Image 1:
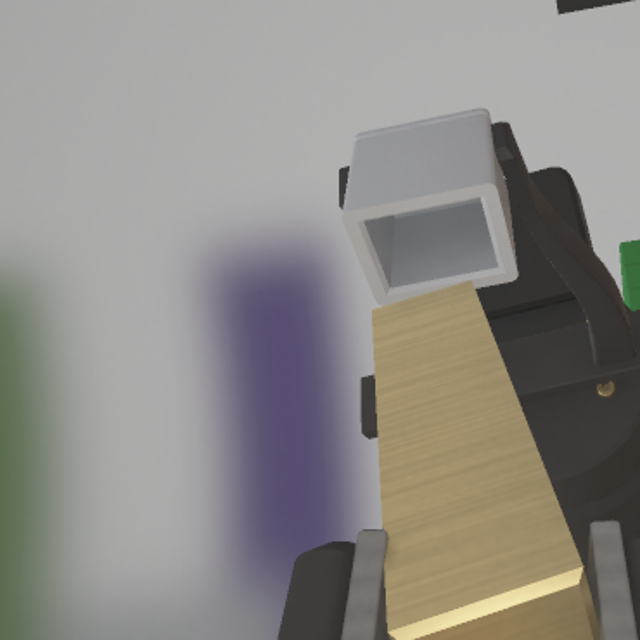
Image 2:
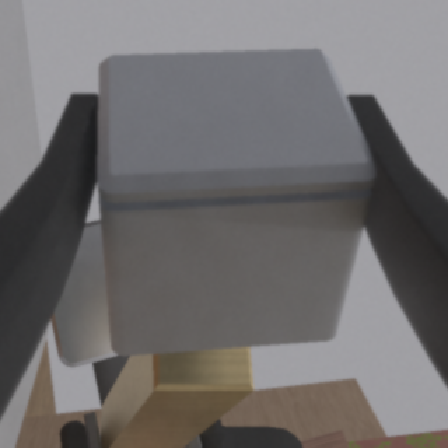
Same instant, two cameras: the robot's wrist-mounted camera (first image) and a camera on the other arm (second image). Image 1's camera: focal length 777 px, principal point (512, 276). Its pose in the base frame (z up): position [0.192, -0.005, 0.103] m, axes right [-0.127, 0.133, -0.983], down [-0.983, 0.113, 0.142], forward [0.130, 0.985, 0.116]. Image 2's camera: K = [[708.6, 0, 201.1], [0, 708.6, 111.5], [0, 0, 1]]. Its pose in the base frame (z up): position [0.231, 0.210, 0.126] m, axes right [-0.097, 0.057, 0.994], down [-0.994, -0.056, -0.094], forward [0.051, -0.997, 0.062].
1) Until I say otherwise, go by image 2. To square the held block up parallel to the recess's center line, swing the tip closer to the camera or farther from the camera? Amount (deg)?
Farther, 16 degrees
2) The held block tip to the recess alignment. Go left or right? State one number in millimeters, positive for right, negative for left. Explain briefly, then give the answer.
Tip at (203, 352), recess at (215, 272)
Gap along the axis ≈ 21.5 mm
Pushed straight in, it lands at (209, 255)
Its miss has a component of 7.4 px left
Scale that way ≈ 8.03 px/mm
Offset = 7.4 / 8.03 = 0.9 mm
Answer: 0.9
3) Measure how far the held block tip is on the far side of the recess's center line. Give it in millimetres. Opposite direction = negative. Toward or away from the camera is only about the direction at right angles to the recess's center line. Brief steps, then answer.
Image 2: tip at (203, 352), recess at (215, 272)
Image 1: tip at (431, 324), recess at (433, 248)
Let g be the gap along the axis, d the offset away from image 2's camera, and s the offset to the right in image 2
s ≈ -0.9 mm
In image 2 it looks 11.4 mm out along the axis: 0.63 g - 0.78 d - 0.01 s = 11.4
In image 1 it looks -0.3 mm across the axis (right is positive): -0.41 d - 0.91 s = -0.3
Solving: g = 21.5 mm, d = 2.7 mm
Answer: 2.7
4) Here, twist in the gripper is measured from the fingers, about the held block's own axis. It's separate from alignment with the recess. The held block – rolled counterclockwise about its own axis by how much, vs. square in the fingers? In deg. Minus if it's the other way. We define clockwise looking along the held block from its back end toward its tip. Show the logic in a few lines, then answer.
Across its tip, its midline runs from (158, 352) to (247, 353)
Square in the fingers, that would run from (159, 361) to (245, 343)
So it's rolled about 12° counterclockwise
Answer: 12
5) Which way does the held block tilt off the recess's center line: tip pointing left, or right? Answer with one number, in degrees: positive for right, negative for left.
13
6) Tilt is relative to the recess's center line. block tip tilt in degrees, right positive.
13
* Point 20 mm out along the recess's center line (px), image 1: (432, 330)
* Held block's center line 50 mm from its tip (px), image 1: (482, 556)
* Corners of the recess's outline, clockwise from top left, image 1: (363, 224), (480, 201), (499, 270), (389, 291)
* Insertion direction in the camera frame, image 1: [-0.07, -0.65, 0.76]
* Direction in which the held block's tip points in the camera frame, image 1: [-0.19, -0.35, 0.92]
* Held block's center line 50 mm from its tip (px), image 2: (143, 422)
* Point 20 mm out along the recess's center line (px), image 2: (209, 363)
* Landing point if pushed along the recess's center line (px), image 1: (431, 234)
